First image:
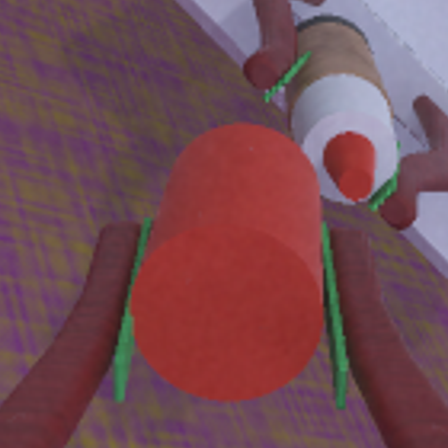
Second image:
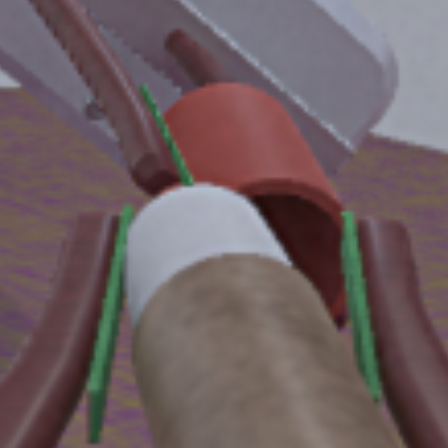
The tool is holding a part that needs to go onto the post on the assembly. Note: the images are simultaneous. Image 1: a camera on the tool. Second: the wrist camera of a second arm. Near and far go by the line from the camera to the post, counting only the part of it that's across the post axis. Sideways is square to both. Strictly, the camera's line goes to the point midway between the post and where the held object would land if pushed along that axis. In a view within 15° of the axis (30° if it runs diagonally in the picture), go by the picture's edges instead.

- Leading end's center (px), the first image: (243, 196)
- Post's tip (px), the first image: (356, 184)
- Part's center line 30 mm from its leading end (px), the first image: (228, 300)
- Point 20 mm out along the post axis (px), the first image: (370, 245)
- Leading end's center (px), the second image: (271, 267)
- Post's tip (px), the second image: (177, 206)
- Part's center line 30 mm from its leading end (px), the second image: (228, 167)
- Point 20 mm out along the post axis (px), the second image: (149, 134)
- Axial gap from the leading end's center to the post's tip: 0.005 m
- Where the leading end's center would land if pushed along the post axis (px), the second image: (282, 290)
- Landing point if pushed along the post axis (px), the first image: (243, 180)
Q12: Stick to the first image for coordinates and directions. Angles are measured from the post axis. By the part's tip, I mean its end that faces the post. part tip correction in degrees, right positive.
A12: -3
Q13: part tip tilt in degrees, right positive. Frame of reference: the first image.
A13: 3
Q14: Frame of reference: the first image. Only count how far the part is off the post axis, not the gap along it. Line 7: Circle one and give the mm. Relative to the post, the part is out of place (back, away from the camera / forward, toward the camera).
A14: Forward, toward the camera, 2 mm
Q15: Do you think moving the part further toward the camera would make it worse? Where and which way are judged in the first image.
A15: Yes
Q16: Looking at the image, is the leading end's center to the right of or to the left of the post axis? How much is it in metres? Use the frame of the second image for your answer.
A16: Right, 0.006 m
